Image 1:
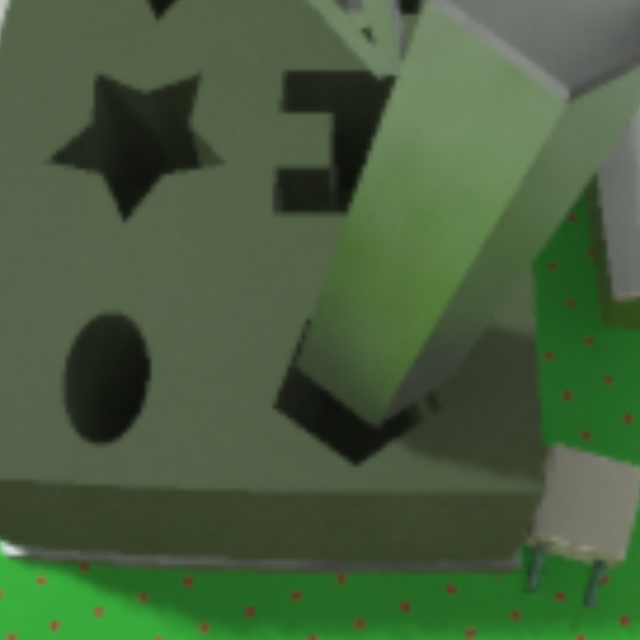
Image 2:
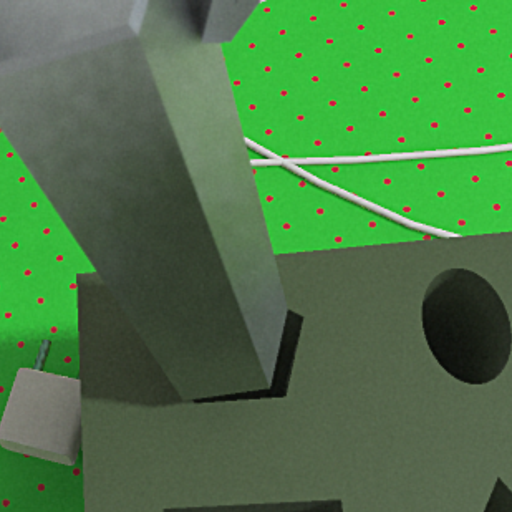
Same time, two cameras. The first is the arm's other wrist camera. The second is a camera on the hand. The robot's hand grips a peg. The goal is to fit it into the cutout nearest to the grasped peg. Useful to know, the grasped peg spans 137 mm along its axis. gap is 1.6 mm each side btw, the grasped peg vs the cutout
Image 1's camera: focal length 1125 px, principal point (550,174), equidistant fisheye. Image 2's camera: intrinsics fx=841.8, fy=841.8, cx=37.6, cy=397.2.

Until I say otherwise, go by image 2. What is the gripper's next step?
Swing the peg's rear end 11° to the right, pivoting on its lower end. Move the peg 3.6 mm to the right and 4.8 mm away from the viewer. Then push it straight in.
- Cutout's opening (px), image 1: (356,383)
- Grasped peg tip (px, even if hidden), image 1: (373,350)
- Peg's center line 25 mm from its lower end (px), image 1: (394,308)
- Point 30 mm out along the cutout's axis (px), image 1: (352,336)
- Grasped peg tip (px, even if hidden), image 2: (221,342)
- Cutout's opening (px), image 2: (233,343)
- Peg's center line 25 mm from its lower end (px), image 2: (203,304)
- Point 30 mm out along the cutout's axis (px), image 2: (238,297)
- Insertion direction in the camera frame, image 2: [0.17, 0.34, 0.92]
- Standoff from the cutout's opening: 11.6 mm
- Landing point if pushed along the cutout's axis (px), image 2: (220,358)
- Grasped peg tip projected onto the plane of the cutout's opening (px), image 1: (374,367)
